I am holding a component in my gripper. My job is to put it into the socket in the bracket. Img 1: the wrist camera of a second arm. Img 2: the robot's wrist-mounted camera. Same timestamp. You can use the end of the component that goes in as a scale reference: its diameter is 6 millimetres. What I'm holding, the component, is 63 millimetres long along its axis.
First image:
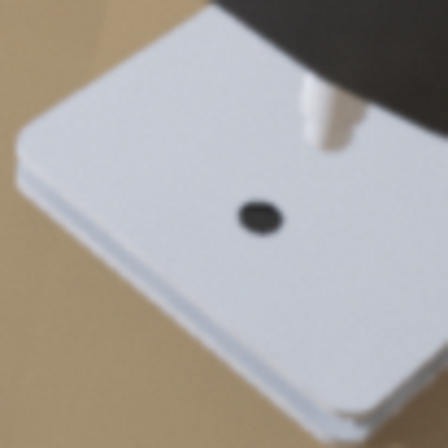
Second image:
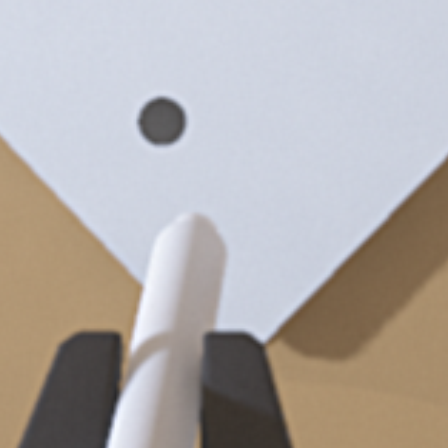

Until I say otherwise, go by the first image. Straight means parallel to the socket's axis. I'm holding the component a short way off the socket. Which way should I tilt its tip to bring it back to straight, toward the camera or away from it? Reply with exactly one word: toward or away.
toward
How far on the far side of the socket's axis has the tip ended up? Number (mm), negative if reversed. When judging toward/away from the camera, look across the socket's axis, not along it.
-9
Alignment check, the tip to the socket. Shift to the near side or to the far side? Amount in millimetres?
far side, 9 mm
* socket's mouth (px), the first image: [260, 217]
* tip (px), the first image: [329, 135]
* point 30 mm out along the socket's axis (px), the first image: [285, 69]
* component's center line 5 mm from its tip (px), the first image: [333, 111]
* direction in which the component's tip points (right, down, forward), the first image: [0.04, 0.68, 0.73]
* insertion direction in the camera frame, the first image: [-0.01, 0.75, 0.66]
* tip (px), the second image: [194, 237]
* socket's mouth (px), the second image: [162, 121]
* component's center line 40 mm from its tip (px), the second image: [163, 391]
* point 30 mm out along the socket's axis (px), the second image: [149, 153]
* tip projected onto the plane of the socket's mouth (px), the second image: [198, 194]
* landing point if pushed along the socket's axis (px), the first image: [302, 273]
